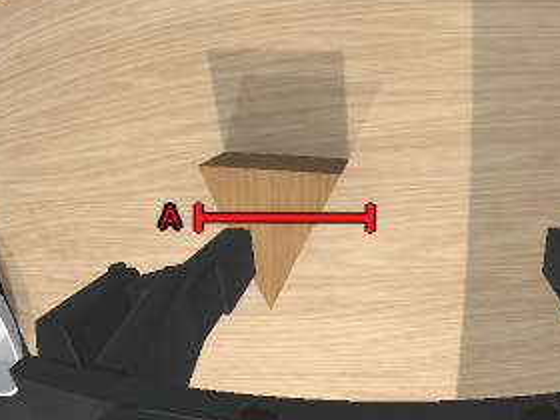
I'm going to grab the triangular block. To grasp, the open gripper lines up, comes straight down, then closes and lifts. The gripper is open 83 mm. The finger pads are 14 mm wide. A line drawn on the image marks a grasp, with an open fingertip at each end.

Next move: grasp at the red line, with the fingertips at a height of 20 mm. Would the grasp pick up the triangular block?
Yes
